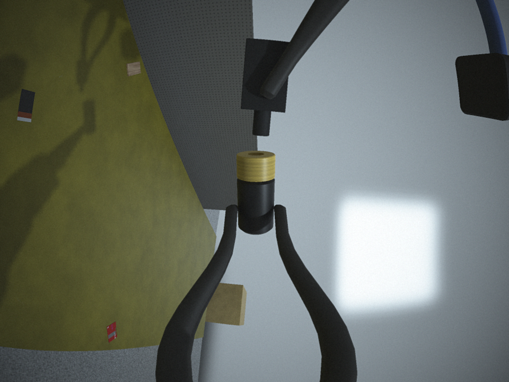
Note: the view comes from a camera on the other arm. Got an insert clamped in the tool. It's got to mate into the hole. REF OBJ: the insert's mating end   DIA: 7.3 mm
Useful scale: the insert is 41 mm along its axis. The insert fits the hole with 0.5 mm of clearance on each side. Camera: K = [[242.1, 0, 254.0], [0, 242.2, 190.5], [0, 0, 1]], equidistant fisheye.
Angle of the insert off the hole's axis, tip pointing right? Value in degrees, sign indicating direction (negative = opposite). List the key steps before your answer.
Tip at (260, 135)
30 mm back along its center line: (266, 65)
If it were straight, that would be at (260, 65)
The difference has a component of 5.5 px right
At about 2.4 px/mm, that's 5.5 / 2.4 = 2.3 mm
Its tail end leans asin(2.3 / 30) = 4° that way, so its tip points left
Final answer: -4
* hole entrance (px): (255, 153)
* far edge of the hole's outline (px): (256, 152)
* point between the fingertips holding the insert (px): (264, 97)
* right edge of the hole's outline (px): (264, 153)
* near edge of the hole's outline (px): (255, 155)
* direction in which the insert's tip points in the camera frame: [-0.08, 0.94, 0.34]
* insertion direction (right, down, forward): [0.00, 0.94, 0.34]
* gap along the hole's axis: 11.3 mm
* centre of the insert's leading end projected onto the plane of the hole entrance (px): (260, 160)
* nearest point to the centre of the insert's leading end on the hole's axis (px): (255, 131)
